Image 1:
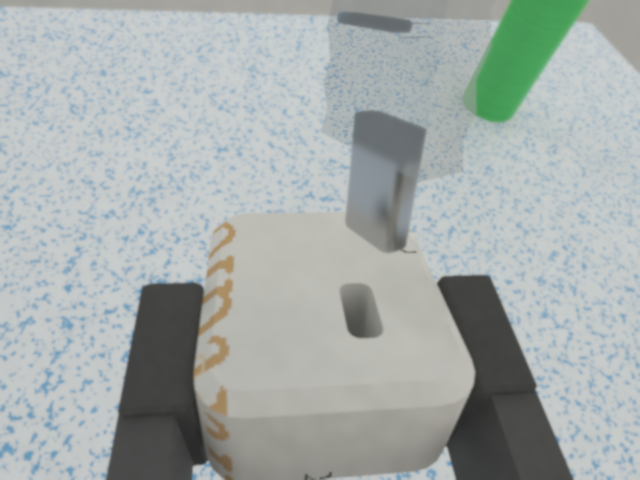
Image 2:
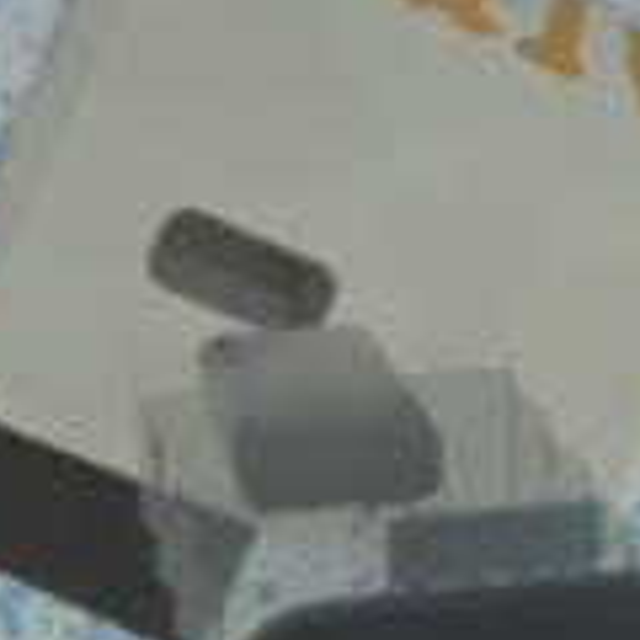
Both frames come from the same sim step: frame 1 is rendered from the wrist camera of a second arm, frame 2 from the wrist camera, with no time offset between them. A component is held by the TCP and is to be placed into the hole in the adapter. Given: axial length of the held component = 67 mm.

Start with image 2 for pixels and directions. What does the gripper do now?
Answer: Swing the component's rear end 7° left and 4° up in the image, pivoting on its tip. Turn it 26° clockwise, as seen from its rear end. Move the component 1.5 mm left and 1.7 mm up in the image. Then guide it straight in.
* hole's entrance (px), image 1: (360, 308)
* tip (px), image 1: (374, 235)
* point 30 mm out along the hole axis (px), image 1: (405, 50)
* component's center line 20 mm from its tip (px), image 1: (399, 43)
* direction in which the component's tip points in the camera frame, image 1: [-0.05, 0.87, 0.49]
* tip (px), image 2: (288, 363)
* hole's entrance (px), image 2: (243, 276)
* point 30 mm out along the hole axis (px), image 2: (276, 477)
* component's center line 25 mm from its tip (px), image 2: (410, 593)
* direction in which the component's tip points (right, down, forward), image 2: [-0.32, -0.33, 0.89]
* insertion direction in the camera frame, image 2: [-0.21, -0.28, 0.94]
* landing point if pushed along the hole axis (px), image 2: (276, 308)
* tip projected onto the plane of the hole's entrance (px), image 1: (363, 296)
